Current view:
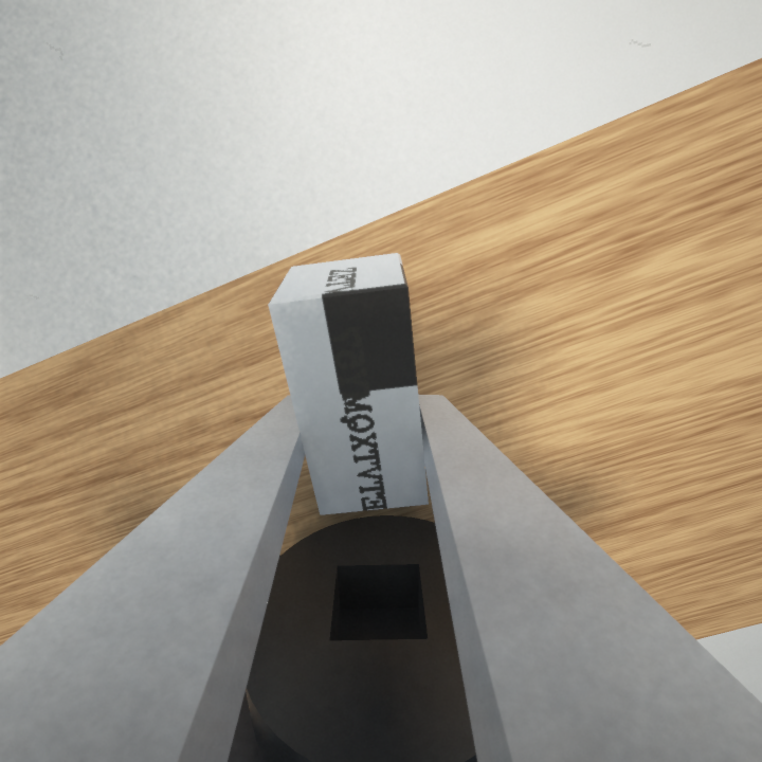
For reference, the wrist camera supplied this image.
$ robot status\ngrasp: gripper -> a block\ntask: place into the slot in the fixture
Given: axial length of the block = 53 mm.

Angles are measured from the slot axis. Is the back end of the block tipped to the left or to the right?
left
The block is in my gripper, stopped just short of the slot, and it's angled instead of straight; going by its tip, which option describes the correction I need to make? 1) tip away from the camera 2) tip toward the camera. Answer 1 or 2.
2
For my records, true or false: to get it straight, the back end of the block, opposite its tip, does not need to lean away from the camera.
False
